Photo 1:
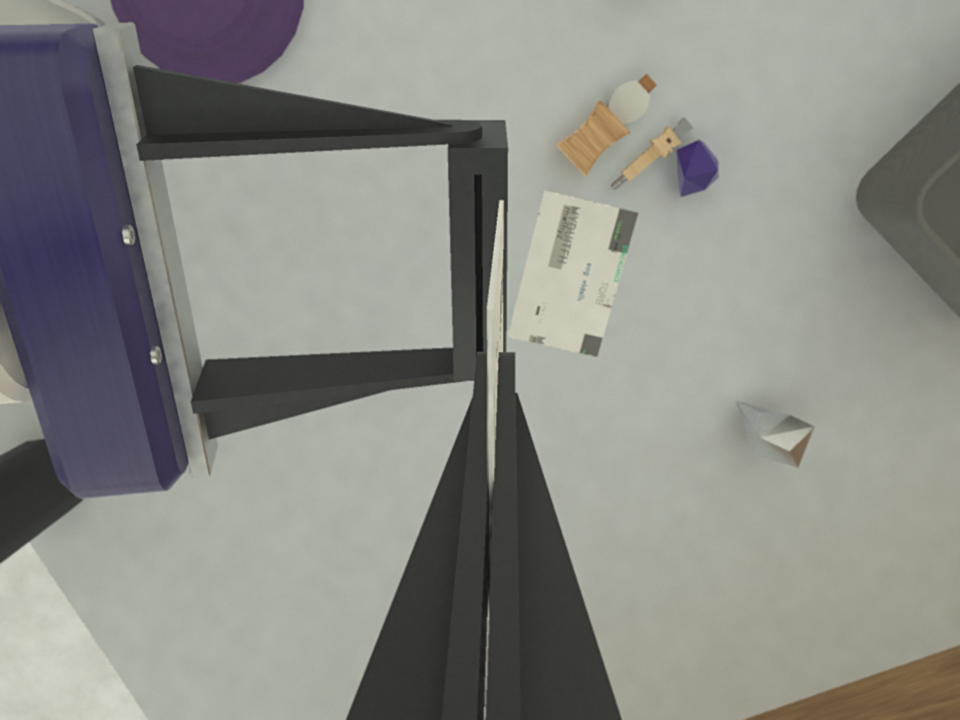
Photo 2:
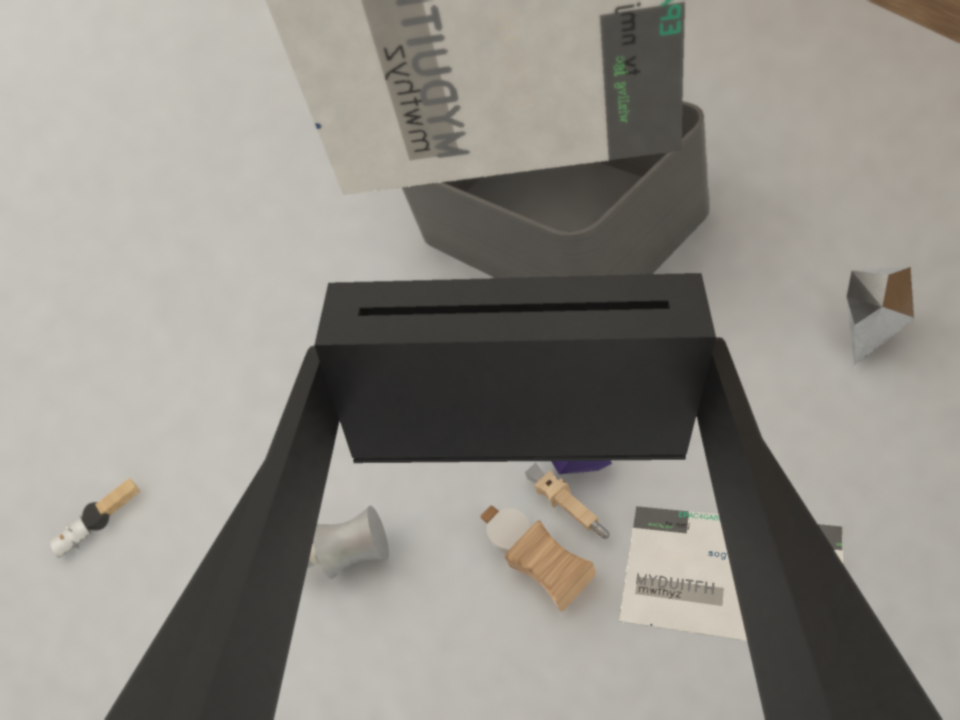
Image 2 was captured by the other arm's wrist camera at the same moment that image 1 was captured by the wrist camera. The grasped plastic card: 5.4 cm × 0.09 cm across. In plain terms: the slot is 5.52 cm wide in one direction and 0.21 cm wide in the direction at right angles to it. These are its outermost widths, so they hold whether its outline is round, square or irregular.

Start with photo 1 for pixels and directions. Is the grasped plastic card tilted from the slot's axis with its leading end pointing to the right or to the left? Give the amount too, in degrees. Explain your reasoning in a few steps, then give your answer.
Leading end at (501, 308)
50 mm back along its center line: (496, 387)
If it were straight, that would be at (504, 414)
The difference has a component of 8.4 px to the left
At about 5.21 px/mm, that's 8.4 / 5.21 = 1.6 mm
Its tail end leans asin(1.6 / 50) = 2° that way, so its leading end points to the right
Answer: 2° right
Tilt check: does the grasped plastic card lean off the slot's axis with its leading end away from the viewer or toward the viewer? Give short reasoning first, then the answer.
If it were straight, the grasped plastic card would be seen about 24° from end-on
It's seen about 17° from end-on
Its tail end leans 24 - 17 = 7° toward the viewer, so its leading end points away from the viewer
Answer: away
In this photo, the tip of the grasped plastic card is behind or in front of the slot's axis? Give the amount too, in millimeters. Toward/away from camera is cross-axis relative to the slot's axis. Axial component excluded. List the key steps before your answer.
Photo 1: leading end at (501, 308), slot at (479, 273)
Photo 2: leading end at (506, 172), slot at (511, 308)
Let g be the gap along the axis, d the offset away from photo 1's camera, and s the offset to the right in photo 1
s ≈ 5.8 mm
In photo 1 it looks 8.7 mm out along the axis: 0.36 g + 0.93 d - 0.03 s = 8.7
In photo 2 it looks 21.5 mm out along the axis: 0.7 g - 0.02 d + 0.71 s = 21.5
Solving: g = 24.8 mm, d = -0.1 mm
Answer: 0.1 mm in front
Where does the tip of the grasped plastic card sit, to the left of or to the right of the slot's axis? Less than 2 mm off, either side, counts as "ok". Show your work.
Leading end at (501, 308), slot at (479, 273)
Gap along the axis ≈ 24.7 mm
Pushed straight in, it lands at (499, 272)
Its miss has a component of 20.9 px to the right
Scale that way ≈ 3.59 px/mm
Offset = 20.9 / 3.59 = 5.8 mm
Answer: right
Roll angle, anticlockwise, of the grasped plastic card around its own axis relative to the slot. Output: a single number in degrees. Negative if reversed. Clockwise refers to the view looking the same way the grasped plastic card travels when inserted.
0
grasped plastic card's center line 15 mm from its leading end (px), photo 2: (491, 88)
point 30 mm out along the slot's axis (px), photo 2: (505, 166)
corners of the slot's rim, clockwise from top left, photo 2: (360, 307), (666, 300), (668, 308), (359, 315)
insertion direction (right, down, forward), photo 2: [0.06, 0.65, 0.76]
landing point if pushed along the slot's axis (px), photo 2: (511, 285)
